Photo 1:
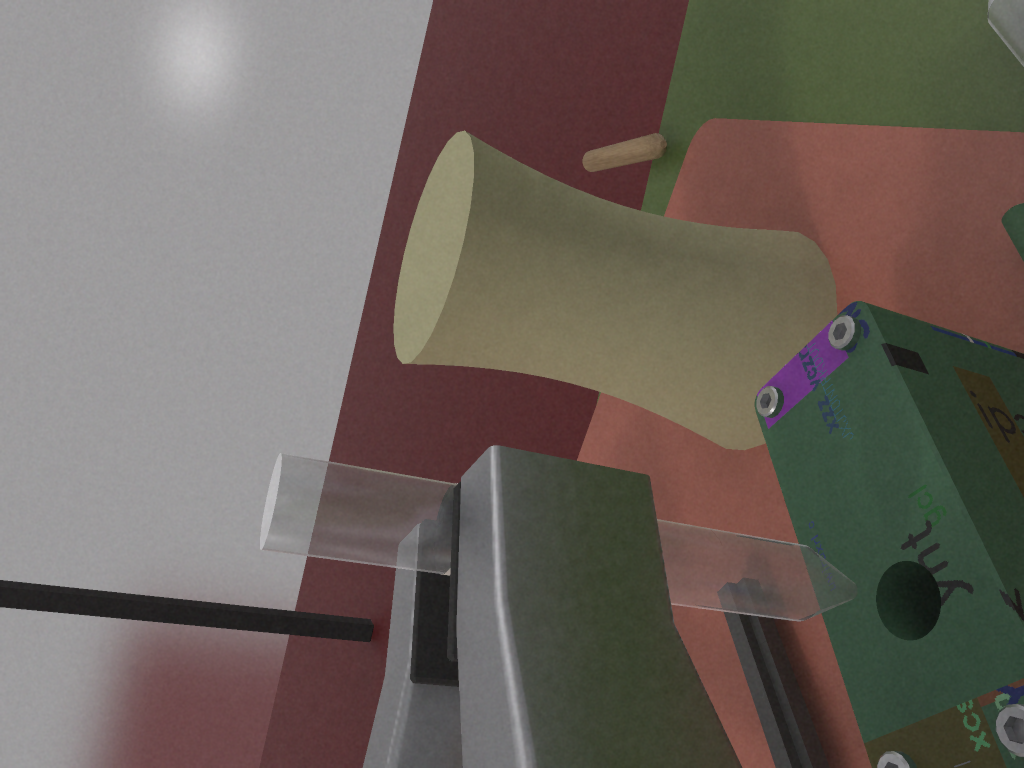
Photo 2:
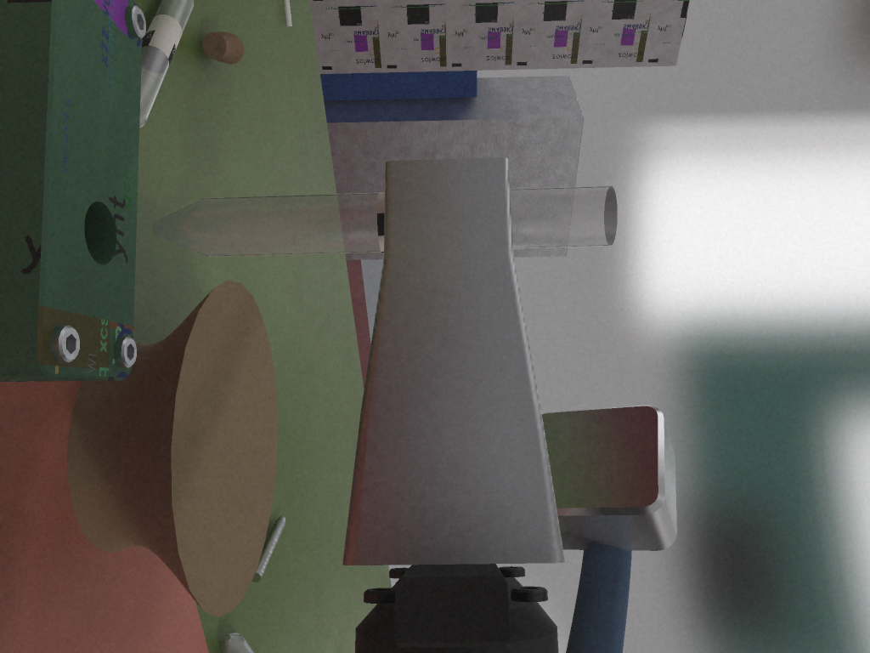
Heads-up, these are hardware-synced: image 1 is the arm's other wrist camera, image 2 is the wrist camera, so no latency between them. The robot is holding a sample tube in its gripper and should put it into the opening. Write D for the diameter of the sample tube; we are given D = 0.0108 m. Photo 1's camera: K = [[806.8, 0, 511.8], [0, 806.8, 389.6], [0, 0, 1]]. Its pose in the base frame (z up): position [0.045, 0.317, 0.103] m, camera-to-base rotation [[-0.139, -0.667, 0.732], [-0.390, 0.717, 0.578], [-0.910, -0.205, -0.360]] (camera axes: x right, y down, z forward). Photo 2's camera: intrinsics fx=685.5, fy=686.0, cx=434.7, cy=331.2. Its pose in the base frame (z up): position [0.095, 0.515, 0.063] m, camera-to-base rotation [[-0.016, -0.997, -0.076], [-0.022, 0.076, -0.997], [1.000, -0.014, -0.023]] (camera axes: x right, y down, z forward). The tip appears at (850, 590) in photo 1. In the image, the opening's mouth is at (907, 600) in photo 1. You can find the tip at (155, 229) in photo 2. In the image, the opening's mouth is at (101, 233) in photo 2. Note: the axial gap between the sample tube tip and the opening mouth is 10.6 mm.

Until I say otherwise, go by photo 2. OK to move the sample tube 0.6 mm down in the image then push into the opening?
Yes. It's already straight, so go ahead.
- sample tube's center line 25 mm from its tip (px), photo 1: (709, 568)
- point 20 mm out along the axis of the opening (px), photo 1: (804, 584)
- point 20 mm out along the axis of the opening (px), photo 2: (207, 231)
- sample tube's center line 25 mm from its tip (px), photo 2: (289, 225)
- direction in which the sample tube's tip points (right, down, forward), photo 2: [-1.00, 0.02, 0.03]
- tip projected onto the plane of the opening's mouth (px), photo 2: (99, 230)
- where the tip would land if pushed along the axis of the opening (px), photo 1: (903, 598)
